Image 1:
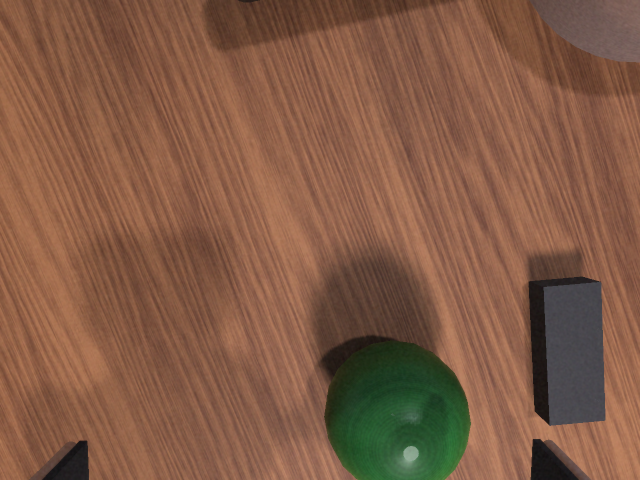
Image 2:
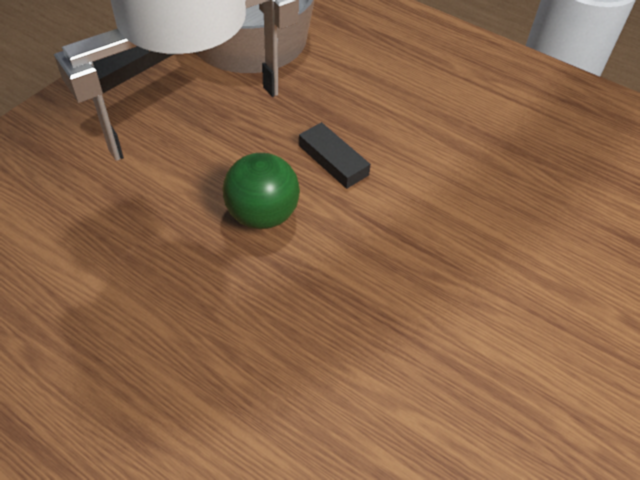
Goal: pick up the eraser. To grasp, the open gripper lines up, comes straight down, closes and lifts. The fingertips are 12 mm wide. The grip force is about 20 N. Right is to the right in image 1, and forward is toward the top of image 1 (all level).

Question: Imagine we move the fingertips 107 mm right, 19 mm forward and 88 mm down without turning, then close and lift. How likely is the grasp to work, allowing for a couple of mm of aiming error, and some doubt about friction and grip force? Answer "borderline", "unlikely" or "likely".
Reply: likely

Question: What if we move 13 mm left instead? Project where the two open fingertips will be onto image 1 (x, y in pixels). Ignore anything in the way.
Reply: (32, 464) and (475, 462)
